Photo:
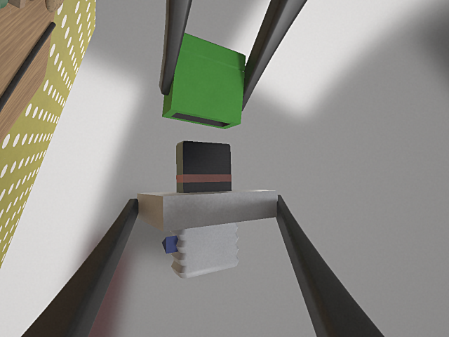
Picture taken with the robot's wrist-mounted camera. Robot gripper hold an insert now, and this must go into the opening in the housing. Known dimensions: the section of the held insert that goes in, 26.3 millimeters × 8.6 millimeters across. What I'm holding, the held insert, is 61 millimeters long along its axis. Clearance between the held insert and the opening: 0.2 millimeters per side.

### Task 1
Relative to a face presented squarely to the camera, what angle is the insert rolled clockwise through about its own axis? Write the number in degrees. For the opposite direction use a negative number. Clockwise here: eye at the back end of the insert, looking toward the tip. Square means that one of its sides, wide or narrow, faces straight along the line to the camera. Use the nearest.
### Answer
27

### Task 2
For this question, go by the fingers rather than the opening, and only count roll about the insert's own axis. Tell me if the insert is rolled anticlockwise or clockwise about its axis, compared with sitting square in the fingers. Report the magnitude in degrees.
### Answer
Clockwise, 30°

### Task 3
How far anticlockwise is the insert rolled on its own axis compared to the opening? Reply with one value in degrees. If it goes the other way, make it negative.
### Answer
-4

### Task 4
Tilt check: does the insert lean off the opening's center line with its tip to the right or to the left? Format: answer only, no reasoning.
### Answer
Left

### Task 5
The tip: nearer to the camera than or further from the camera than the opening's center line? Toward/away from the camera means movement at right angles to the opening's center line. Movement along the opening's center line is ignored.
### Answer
Further

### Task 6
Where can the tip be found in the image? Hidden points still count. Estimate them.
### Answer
(203,143)

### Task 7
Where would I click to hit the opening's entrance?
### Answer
(201,120)

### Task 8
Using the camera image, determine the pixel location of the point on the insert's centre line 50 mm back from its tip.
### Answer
(205,245)

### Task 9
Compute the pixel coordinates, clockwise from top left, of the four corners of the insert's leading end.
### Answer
(177,143), (183,140), (229,143), (220,146)

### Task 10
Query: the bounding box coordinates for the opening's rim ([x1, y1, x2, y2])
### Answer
[170, 112, 231, 127]

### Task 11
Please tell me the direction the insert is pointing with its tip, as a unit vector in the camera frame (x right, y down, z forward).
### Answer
[-0.02, -1.00, 0.08]

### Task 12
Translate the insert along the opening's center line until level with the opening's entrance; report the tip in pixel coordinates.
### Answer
(205,125)

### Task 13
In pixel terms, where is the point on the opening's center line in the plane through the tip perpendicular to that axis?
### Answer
(199,139)
